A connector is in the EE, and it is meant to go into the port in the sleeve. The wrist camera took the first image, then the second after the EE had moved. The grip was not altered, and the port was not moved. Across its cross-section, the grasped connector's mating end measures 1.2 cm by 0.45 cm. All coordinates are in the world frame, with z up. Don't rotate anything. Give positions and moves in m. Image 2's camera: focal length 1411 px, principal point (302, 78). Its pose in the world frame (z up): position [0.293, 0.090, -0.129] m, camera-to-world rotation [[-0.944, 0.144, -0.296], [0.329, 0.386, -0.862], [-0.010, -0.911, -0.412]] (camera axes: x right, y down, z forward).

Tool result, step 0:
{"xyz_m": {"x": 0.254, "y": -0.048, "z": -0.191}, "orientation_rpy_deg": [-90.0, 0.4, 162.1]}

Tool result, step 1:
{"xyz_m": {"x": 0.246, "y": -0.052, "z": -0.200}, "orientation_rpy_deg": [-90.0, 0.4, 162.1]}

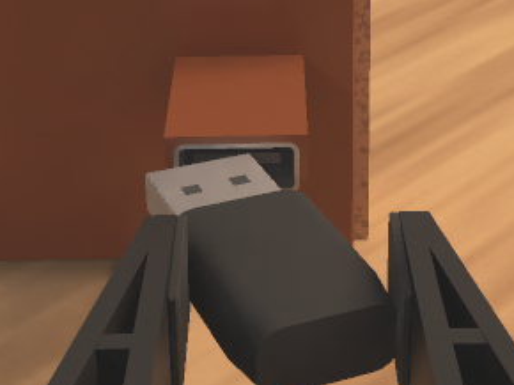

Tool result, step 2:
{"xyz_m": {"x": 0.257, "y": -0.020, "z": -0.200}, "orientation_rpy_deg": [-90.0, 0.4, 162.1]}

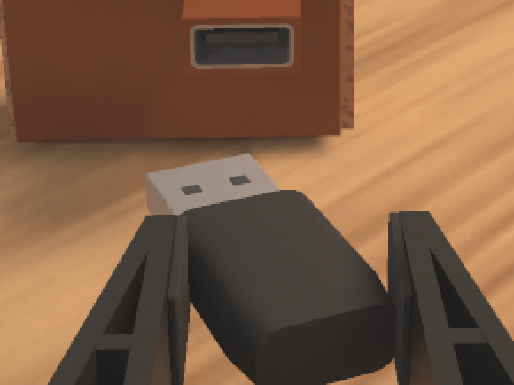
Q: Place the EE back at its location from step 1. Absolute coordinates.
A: {"x": 0.246, "y": -0.052, "z": -0.200}

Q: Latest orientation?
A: [-90.0, 0.4, 162.1]
